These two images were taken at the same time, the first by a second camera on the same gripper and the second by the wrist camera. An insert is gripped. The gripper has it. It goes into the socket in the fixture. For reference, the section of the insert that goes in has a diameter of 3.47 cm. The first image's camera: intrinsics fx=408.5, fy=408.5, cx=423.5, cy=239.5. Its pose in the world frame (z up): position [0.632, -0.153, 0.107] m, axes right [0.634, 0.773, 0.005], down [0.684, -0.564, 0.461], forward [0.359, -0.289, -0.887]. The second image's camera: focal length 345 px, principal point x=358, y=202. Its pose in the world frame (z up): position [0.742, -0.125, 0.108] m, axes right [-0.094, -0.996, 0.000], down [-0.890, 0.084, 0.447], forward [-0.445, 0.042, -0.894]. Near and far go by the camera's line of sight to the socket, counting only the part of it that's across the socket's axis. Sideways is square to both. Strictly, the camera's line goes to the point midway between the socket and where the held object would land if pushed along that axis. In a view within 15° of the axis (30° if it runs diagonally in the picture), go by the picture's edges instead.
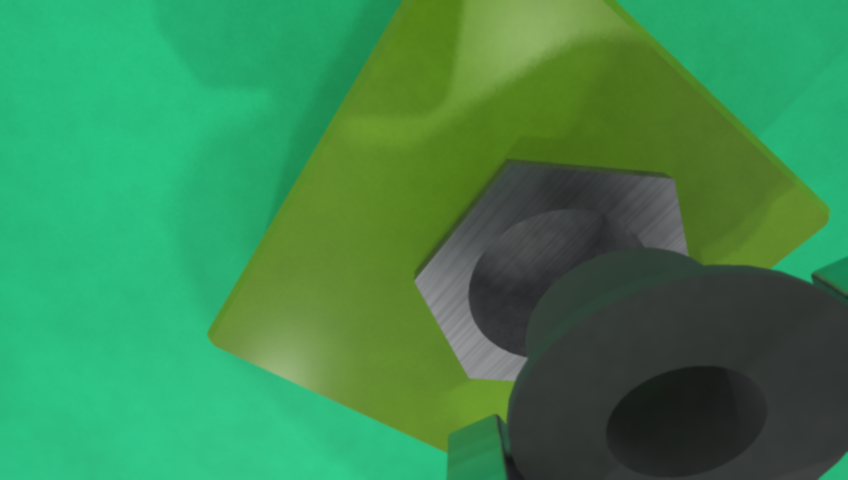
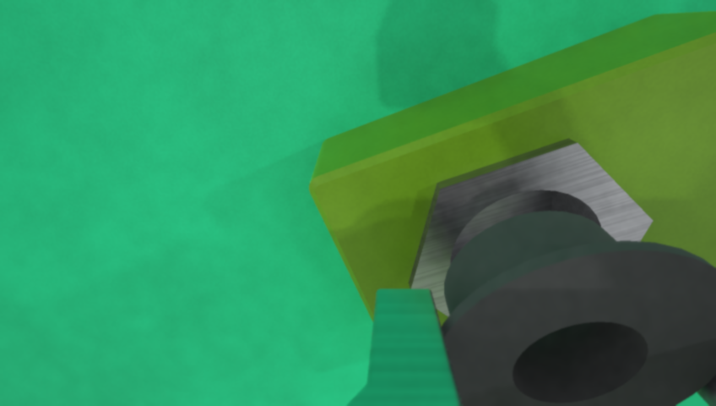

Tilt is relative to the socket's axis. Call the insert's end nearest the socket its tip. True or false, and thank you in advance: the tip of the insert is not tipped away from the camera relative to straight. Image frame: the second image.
True
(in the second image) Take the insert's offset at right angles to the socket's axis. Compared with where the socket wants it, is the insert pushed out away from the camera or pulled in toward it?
Pulled in
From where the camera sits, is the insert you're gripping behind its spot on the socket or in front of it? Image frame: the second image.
In front
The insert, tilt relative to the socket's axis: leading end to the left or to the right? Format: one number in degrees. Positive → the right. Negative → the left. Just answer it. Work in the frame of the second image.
+2
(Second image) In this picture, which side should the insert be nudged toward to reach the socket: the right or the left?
It should be nudged toward the right.
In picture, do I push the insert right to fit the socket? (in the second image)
Yes
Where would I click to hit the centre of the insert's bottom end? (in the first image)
x=624, y=335
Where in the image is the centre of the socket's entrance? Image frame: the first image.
x=557, y=291
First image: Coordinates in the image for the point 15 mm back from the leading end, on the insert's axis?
x=668, y=401
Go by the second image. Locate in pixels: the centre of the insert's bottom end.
x=527, y=281
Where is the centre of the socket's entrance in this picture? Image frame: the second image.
x=525, y=257
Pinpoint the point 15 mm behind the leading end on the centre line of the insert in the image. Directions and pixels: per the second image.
x=564, y=343
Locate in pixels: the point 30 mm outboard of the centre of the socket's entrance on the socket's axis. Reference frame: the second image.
x=600, y=360
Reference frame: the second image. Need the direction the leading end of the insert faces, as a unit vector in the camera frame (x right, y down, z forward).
[0.00, -0.50, 0.86]
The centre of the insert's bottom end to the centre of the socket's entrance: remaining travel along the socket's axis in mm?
14 mm
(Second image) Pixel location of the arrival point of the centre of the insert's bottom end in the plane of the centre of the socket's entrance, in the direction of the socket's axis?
x=502, y=244
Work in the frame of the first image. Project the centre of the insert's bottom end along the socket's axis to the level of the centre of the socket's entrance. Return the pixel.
x=594, y=290
